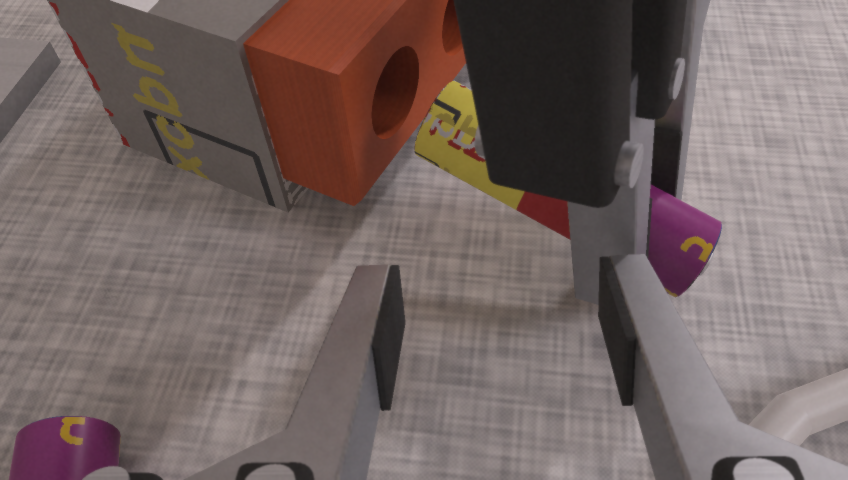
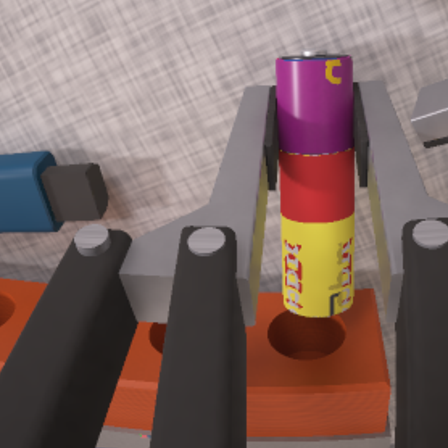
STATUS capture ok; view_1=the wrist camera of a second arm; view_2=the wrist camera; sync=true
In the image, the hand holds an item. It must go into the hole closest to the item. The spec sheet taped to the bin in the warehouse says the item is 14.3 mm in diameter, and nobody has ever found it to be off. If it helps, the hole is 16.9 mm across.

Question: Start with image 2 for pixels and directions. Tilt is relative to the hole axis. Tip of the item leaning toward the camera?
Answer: Yes
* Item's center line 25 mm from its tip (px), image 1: [562, 186]
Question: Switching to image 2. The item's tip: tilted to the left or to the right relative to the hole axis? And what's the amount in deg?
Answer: 1° left
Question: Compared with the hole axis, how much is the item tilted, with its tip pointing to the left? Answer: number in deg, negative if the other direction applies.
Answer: 1
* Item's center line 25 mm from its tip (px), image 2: [317, 187]
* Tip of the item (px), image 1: [433, 117]
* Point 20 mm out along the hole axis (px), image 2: [304, 260]
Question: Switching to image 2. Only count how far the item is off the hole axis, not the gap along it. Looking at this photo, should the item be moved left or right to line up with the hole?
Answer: It should be moved left.
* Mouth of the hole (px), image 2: [306, 331]
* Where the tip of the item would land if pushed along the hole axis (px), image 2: [318, 330]
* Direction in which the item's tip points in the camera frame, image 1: [-0.86, -0.49, 0.14]
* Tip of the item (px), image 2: [318, 301]
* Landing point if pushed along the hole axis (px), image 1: [389, 102]
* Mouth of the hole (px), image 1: [396, 93]
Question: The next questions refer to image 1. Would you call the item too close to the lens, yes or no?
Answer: Yes
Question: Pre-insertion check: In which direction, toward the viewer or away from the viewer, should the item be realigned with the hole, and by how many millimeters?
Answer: Away from the viewer, 1.6 mm
